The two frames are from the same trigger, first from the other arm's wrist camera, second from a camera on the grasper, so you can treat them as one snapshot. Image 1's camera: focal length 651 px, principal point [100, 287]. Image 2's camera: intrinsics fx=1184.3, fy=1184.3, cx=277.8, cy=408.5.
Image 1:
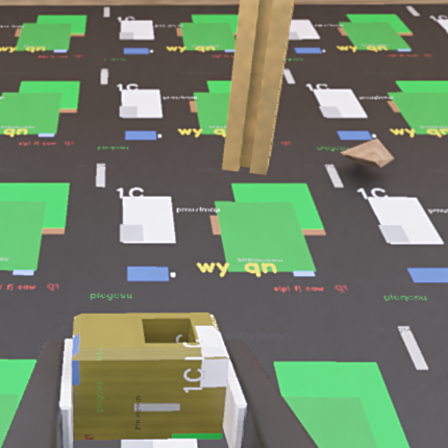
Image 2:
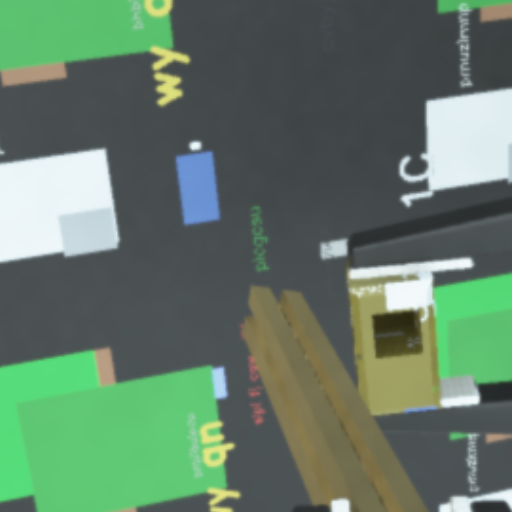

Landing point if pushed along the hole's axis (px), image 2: [273, 264]
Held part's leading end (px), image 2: [271, 312]
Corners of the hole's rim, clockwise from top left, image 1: [141, 318], [189, 318], [196, 342], [145, 343]
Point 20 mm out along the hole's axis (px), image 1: [172, 244]
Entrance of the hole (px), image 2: [397, 334]
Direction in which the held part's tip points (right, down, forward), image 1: [0.01, 0.81, 0.59]
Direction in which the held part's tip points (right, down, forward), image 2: [-0.17, -0.41, 0.89]
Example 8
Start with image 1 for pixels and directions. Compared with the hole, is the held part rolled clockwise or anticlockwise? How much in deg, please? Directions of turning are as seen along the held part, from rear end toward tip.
18° clockwise
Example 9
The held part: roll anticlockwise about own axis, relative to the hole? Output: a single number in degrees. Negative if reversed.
-18
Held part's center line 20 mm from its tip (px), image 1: [257, 77]
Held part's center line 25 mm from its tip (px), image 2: [294, 359]
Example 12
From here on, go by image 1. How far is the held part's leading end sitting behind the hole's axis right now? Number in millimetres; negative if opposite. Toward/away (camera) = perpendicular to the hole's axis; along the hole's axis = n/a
29.5
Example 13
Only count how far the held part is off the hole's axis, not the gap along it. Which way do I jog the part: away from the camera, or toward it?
toward
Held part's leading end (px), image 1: [246, 162]
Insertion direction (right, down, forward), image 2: [0.01, -0.43, 0.90]
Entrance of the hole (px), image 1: [168, 330]
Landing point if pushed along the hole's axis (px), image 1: [235, 279]
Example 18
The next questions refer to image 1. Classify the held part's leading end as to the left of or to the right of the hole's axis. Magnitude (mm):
14.7 mm right
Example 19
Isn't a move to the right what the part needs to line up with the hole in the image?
No
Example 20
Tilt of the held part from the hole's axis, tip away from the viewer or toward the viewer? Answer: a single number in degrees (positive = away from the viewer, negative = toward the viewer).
10
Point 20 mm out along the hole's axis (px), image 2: [405, 369]
